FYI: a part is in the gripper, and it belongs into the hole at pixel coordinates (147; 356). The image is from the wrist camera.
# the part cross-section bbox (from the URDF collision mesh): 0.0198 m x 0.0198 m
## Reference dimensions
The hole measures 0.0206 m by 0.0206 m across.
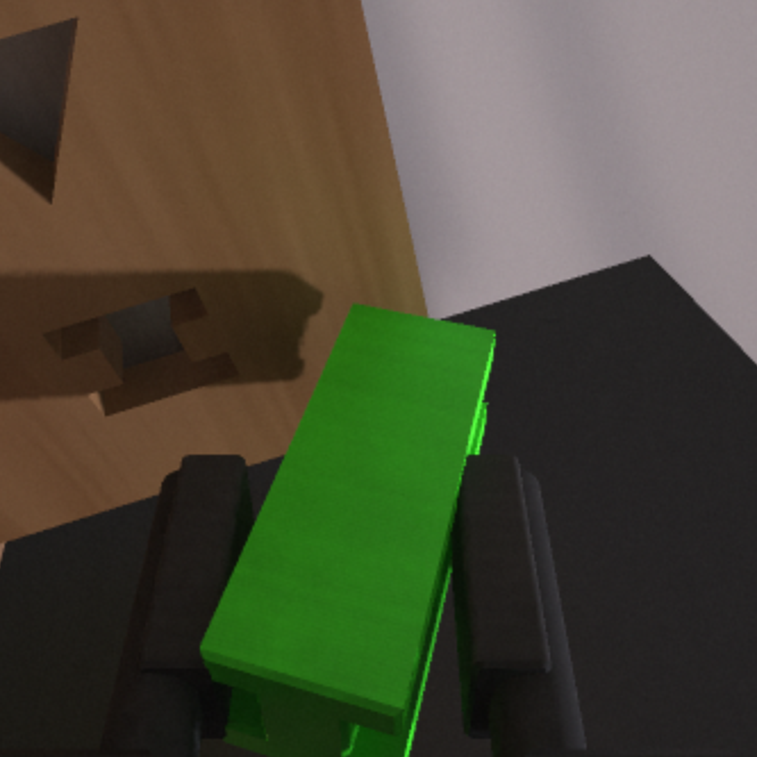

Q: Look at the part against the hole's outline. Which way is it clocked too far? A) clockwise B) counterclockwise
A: A

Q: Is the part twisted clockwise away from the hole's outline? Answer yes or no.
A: Yes

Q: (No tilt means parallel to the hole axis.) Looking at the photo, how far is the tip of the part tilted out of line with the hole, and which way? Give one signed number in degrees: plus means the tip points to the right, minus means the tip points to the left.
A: 29°

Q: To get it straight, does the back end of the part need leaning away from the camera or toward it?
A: Away from the camera

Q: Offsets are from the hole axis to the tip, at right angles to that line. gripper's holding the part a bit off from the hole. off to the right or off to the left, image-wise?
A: to the right

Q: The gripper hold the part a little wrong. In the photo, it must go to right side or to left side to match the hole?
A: Left side

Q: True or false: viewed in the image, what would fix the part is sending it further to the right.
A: False

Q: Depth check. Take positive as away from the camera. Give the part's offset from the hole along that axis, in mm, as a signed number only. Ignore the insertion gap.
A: +6

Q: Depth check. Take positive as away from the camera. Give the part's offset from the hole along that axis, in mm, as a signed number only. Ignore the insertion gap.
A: +6

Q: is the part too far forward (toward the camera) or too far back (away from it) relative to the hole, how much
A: too far back, 6 mm
